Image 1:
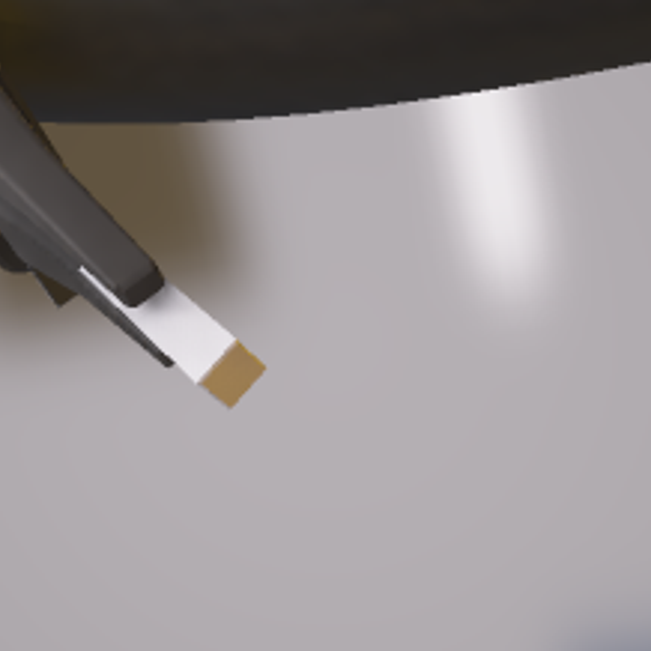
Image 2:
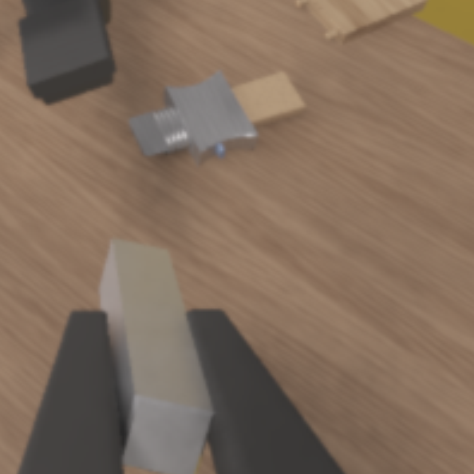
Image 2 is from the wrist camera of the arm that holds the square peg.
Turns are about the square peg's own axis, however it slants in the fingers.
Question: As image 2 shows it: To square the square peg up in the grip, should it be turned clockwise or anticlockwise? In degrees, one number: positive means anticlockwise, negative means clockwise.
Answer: +13.6

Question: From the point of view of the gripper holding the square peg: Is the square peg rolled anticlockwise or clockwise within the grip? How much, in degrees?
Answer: 13.6° clockwise

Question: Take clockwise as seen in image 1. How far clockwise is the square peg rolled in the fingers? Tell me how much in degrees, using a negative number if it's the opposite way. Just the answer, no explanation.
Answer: -13.6
